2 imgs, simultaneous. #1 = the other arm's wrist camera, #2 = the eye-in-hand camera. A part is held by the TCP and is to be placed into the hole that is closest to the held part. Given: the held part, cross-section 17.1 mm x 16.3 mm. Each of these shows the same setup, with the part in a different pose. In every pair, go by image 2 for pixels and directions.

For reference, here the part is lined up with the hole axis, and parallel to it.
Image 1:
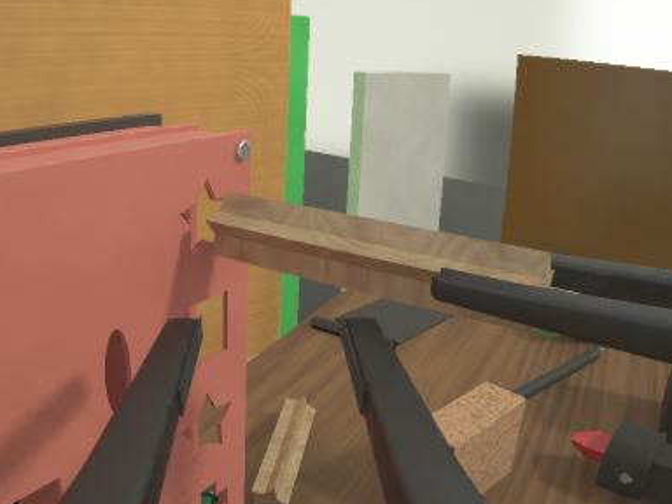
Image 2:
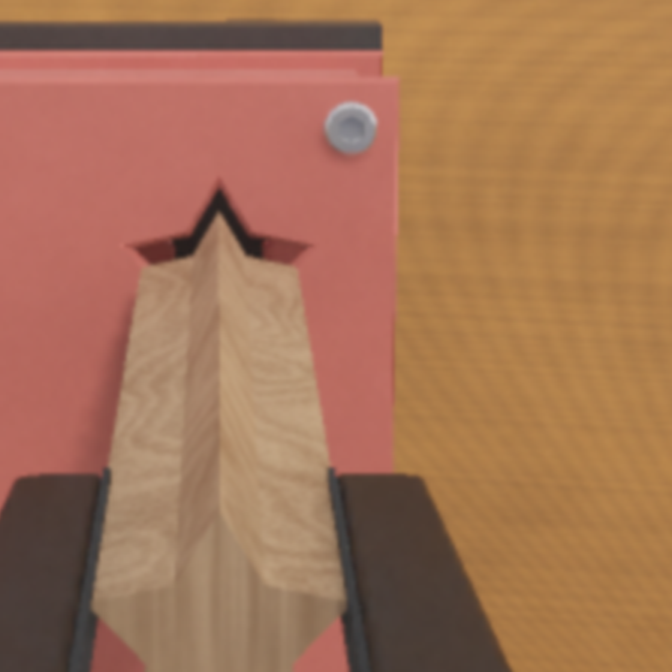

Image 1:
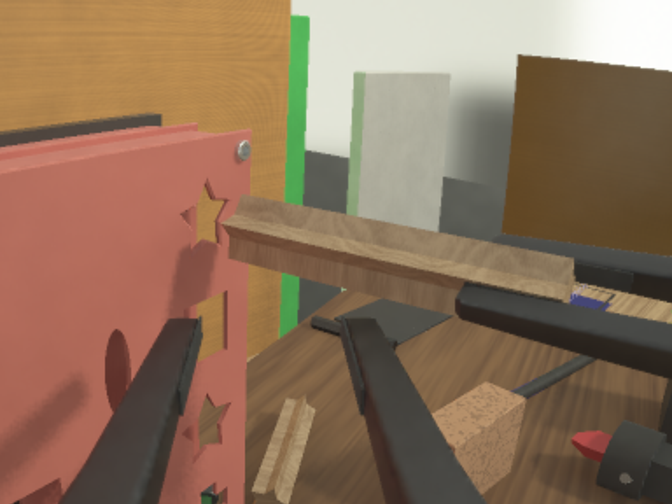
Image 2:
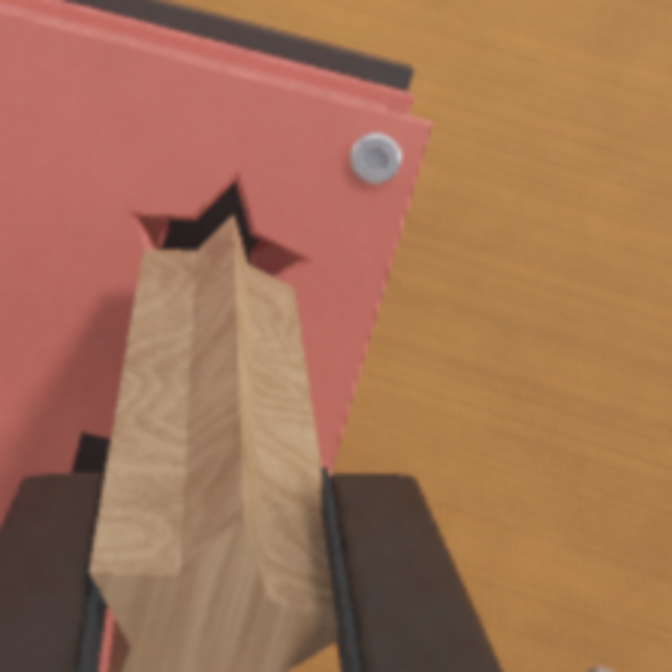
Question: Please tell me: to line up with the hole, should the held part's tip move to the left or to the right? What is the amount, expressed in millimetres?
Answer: 0.0 mm

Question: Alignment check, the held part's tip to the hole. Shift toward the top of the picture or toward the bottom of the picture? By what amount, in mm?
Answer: 0.0 mm

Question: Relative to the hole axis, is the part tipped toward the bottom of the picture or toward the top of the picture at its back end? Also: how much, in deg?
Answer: 0 deg

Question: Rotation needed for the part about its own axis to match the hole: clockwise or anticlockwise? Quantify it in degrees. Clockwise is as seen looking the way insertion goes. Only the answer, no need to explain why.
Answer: 0 deg

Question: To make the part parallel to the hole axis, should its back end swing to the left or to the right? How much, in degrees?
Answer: 0 deg

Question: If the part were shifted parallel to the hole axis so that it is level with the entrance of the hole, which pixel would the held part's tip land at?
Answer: (212, 266)

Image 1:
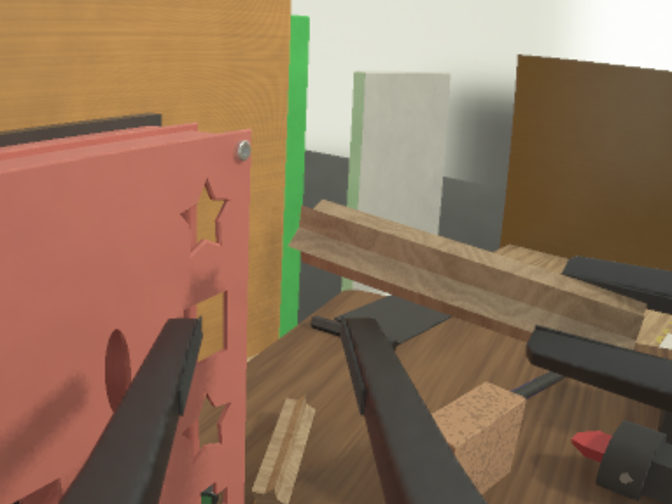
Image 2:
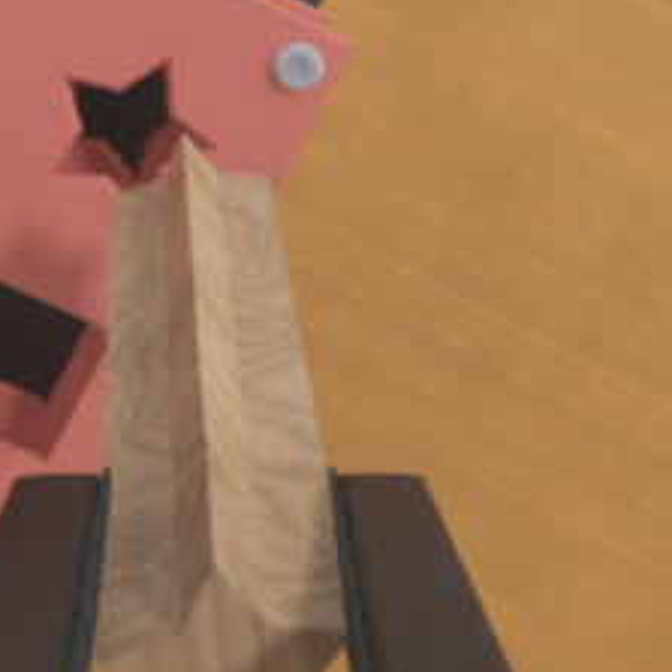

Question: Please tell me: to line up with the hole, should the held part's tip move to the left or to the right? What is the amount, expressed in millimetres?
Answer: left, 5.9 mm

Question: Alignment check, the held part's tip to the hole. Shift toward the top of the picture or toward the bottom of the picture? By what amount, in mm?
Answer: up, 1.6 mm

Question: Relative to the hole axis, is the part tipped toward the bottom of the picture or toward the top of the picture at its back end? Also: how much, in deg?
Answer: down, 6 deg

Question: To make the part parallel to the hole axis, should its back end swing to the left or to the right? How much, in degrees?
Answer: right, 3 deg

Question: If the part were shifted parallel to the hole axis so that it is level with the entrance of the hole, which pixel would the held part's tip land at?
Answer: (175, 149)

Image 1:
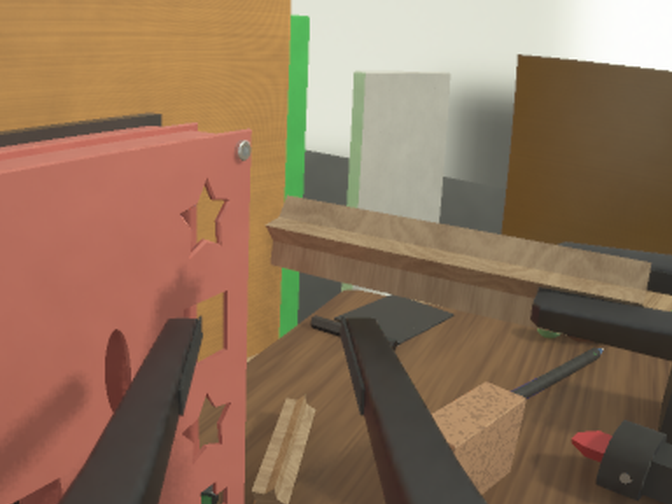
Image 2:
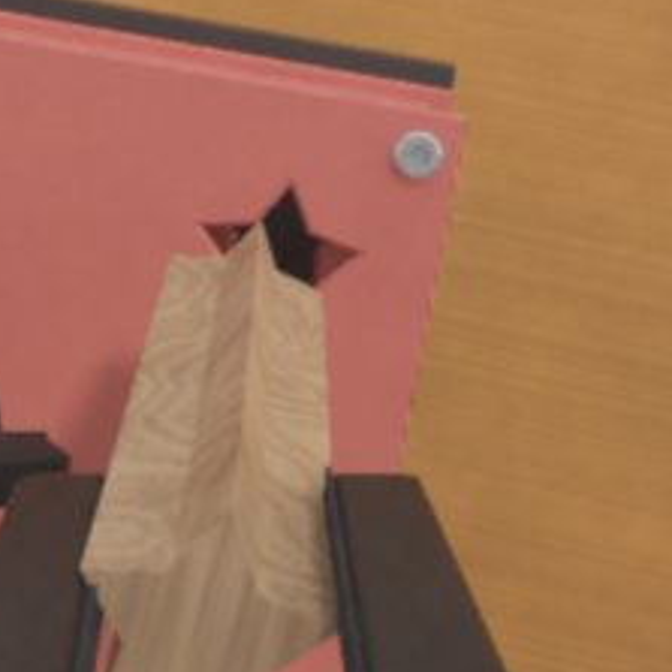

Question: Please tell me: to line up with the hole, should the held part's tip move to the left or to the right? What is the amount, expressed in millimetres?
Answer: right, 3.5 mm

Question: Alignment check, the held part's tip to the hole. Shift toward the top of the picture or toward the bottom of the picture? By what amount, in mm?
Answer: down, 3.4 mm

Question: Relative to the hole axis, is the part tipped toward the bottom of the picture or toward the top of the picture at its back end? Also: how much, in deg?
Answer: 0 deg

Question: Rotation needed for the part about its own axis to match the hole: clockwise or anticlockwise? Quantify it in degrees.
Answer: anticlockwise, 4 deg

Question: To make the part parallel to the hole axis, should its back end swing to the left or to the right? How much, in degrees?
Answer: 0 deg

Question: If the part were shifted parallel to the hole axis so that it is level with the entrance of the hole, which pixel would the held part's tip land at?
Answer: (247, 239)

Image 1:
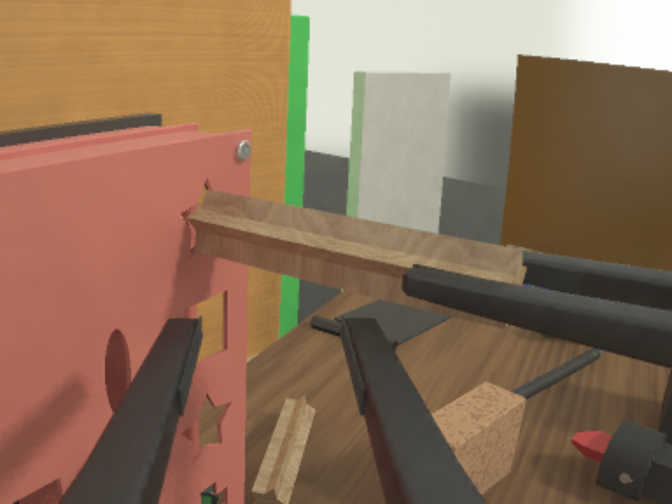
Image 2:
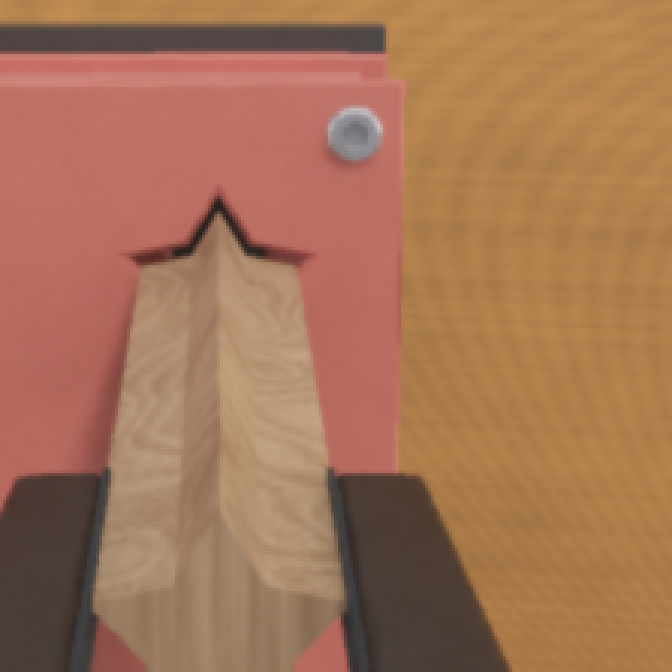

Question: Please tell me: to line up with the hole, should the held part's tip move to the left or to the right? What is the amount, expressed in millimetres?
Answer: 0.0 mm

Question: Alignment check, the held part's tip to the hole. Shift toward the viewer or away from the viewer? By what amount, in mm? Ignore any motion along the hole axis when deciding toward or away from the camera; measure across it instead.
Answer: toward, 0.4 mm

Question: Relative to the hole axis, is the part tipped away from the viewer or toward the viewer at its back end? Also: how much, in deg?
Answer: 0 deg

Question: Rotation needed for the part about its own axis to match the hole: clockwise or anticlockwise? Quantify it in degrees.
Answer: 0 deg

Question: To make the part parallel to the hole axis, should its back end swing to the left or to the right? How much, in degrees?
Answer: 0 deg

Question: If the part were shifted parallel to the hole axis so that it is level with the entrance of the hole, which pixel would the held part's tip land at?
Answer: (218, 291)

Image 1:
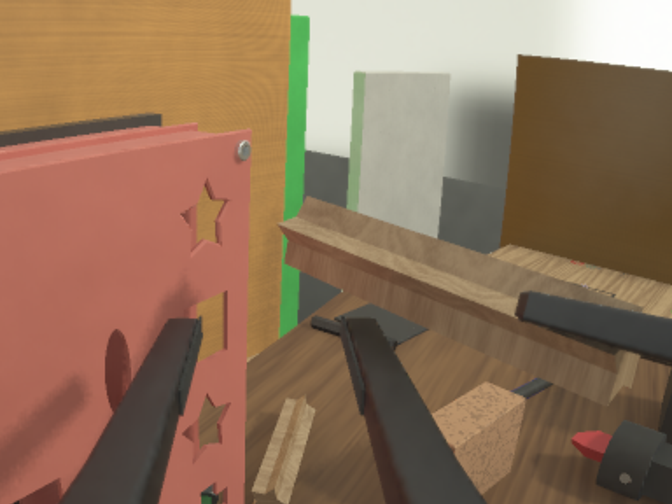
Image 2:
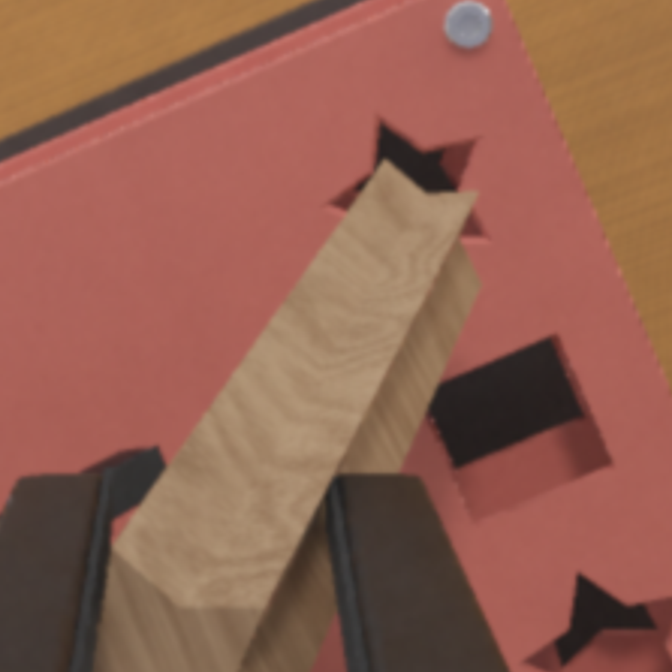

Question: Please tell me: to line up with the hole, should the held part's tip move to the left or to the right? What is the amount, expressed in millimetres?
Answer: right, 3.0 mm

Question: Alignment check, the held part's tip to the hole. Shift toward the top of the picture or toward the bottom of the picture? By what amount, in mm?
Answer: down, 2.0 mm

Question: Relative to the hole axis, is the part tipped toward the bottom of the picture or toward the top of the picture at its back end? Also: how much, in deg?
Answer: down, 8 deg

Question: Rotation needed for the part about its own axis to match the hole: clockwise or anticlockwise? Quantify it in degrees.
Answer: anticlockwise, 3 deg

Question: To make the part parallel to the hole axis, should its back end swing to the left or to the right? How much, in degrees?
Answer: right, 16 deg

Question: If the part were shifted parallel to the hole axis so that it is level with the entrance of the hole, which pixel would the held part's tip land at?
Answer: (389, 182)
